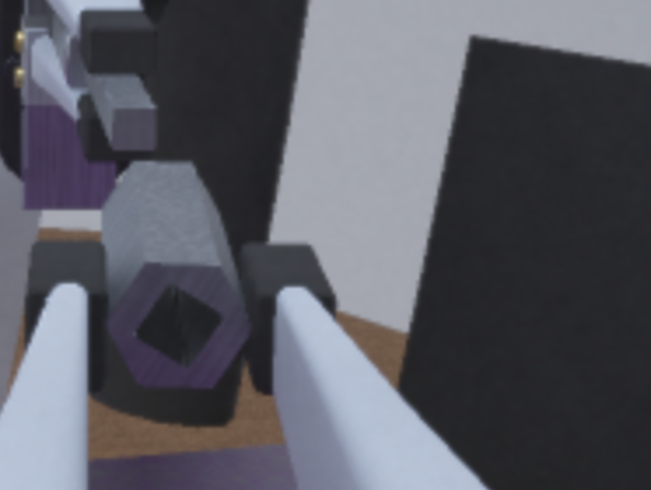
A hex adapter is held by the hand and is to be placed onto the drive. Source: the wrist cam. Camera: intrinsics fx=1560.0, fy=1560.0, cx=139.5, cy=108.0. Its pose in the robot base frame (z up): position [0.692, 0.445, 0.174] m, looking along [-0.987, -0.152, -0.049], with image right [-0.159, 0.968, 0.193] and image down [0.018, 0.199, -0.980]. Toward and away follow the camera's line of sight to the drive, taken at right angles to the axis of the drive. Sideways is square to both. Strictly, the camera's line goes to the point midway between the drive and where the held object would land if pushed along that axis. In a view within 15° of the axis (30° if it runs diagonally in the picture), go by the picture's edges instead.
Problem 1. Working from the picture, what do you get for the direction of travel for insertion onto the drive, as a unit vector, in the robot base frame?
[-0.94, -0.31, 0.15]

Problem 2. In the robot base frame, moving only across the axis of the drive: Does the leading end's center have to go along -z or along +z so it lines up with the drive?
+z

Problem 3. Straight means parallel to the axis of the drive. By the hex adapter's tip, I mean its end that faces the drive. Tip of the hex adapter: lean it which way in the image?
Left

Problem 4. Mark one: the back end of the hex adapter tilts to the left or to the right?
left

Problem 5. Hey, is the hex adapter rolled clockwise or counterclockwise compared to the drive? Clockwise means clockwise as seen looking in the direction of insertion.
clockwise

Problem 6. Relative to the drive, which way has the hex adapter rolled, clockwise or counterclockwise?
clockwise

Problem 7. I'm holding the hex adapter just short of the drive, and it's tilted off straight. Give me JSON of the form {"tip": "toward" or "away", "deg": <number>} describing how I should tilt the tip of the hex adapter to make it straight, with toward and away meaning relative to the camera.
{"tip": "toward", "deg": 3}

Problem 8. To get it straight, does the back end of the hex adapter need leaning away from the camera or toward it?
Away from the camera

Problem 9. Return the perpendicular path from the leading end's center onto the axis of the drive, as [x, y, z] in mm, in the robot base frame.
[0.6, -0.3, 3.2]
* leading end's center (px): (160, 211)
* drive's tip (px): (134, 129)
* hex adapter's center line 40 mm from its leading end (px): (177, 317)
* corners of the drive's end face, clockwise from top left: (113, 107), (156, 107), (155, 150), (112, 150)
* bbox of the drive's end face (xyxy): [112, 107, 156, 150]
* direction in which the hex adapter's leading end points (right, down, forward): [-0.03, -0.21, 0.98]
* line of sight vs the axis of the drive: 15 degrees
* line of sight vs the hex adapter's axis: 16 degrees
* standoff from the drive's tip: 30.5 mm
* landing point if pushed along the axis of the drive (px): (133, 150)
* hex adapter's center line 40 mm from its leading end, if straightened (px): (210, 324)
